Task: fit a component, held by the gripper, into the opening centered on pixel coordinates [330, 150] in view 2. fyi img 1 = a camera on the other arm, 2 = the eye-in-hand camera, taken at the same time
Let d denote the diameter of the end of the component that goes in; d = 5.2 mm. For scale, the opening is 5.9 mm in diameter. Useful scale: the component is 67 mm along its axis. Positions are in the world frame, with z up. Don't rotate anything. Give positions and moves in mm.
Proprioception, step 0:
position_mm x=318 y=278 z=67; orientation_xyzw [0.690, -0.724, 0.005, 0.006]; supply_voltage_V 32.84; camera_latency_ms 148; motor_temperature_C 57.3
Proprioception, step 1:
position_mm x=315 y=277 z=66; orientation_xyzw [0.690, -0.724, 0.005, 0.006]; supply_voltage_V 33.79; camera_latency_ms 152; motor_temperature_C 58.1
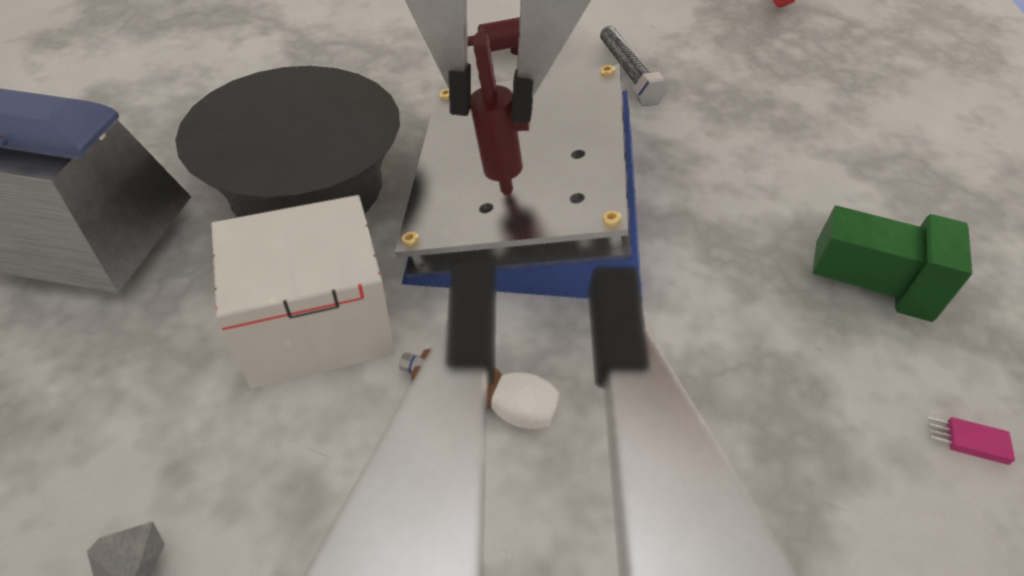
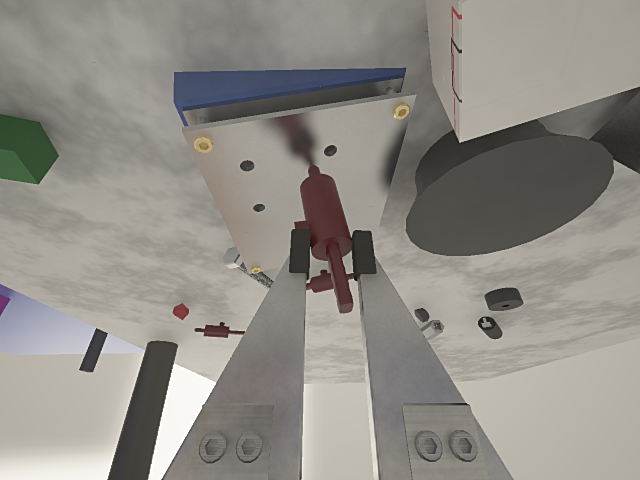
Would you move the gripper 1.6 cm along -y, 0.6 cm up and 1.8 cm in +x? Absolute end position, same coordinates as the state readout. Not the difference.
x=333 y=261 z=72
